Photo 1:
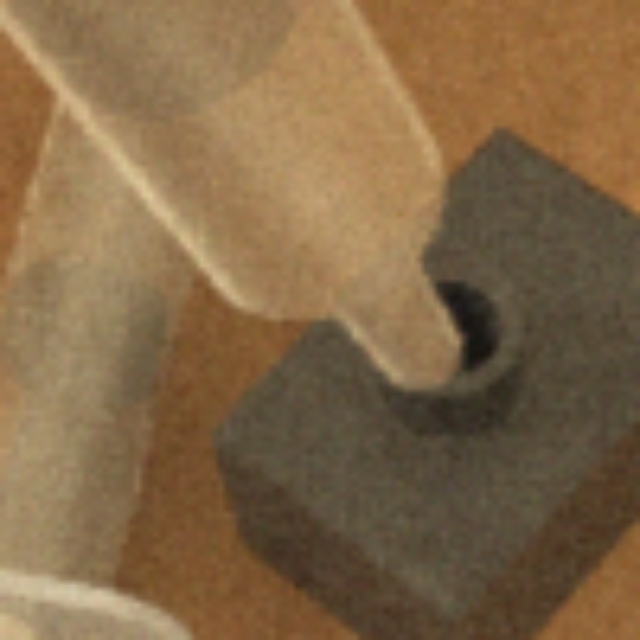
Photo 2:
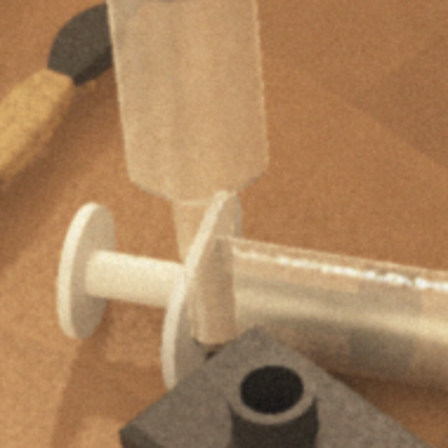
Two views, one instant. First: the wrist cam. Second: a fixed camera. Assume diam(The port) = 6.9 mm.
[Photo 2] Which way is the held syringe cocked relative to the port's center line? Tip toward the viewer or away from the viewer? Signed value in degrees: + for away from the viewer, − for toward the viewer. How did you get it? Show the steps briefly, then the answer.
Tip at (215, 330)
30 mm back along its center line: (188, 69)
If it were straight, that would be at (187, 114)
The difference has a component of 51.4 px away from the viewer
At about 7.13 px/mm, that's 51.4 / 7.13 = 7.2 mm
Its rear end leans asin(7.2 / 30) = 14° that way, so its tip points toward the viewer
=> -14
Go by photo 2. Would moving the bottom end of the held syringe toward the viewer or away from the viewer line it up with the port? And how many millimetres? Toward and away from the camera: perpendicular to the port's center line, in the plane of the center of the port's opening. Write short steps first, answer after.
Photo 2: tip at (215, 330), port at (271, 389)
Photo 1: tip at (421, 353), port at (446, 329)
Let g be the gap along the axis, d the offset away from photo 2's camera, and s the offset to the right in photo 2
s ≈ -5.1 mm
In photo 2 it looks 6.6 mm out along the axis: 0.65 g + 0.76 d + 0.01 s = 6.6
In photo 1 it looks -1.6 mm across the axis (right is positive): -0.99 d - 0.13 s = -1.6
Solving: g = 7.6 mm, d = 2.3 mm
=> 2.3 mm toward
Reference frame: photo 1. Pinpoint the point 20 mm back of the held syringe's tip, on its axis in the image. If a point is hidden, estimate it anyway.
(315, 201)
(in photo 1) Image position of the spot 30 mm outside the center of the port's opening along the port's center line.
(429, 70)
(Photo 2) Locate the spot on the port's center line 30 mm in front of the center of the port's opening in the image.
(250, 184)
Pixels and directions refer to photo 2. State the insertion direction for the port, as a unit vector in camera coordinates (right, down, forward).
[0.05, 0.62, 0.78]
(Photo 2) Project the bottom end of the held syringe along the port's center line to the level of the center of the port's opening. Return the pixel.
(221, 379)
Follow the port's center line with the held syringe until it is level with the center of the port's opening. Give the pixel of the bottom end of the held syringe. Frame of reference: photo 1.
(426, 406)
